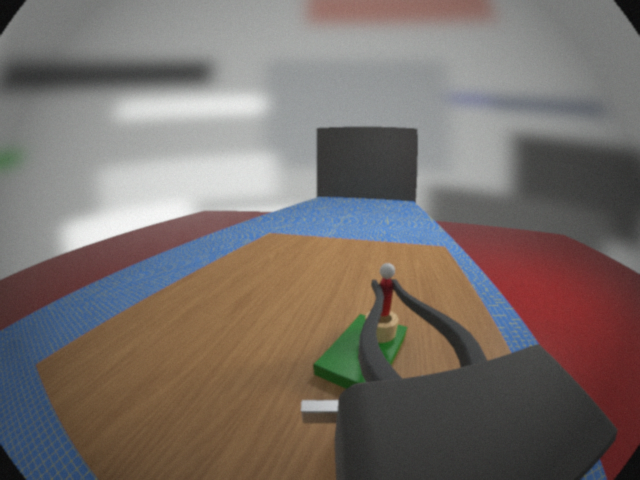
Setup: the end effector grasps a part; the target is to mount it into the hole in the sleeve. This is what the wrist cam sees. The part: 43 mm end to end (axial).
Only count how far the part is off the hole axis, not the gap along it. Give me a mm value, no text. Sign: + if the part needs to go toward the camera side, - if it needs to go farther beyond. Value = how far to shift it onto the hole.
3.9
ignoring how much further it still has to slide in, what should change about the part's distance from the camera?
make it closer
